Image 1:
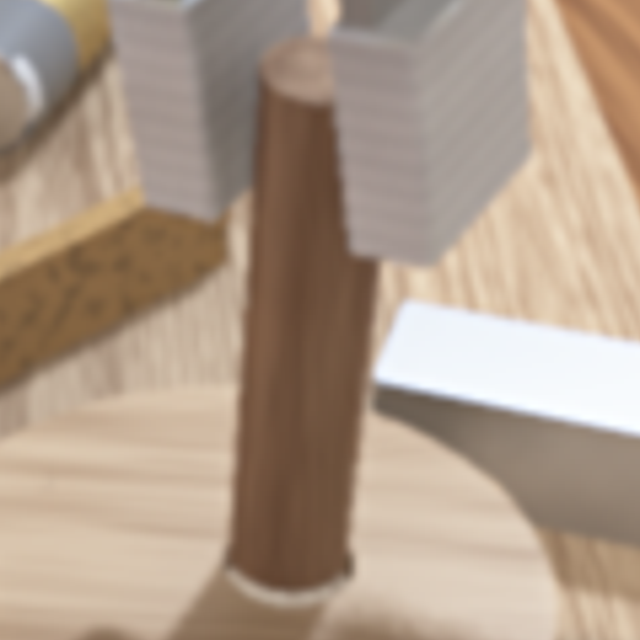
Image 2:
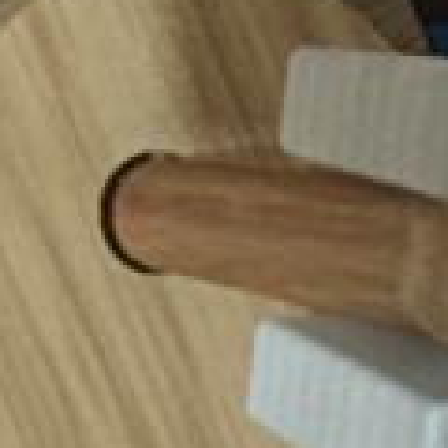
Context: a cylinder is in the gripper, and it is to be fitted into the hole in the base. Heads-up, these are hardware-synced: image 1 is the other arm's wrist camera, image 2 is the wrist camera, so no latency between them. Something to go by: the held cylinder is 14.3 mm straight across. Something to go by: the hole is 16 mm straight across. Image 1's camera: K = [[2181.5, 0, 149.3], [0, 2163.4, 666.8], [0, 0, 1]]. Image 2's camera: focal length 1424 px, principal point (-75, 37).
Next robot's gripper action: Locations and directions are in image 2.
It's lined up and straight, so push it straight in.
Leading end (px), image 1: (287, 553)
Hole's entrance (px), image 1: (289, 561)
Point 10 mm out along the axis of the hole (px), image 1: (295, 496)
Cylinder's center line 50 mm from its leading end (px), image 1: (320, 189)
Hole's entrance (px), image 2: (156, 212)
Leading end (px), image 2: (165, 213)
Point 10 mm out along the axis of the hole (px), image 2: (189, 217)
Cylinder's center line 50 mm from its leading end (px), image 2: (379, 246)
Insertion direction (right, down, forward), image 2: [-0.24, 0.06, 0.97]
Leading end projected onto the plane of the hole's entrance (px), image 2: (160, 213)
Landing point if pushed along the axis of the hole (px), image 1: (286, 563)
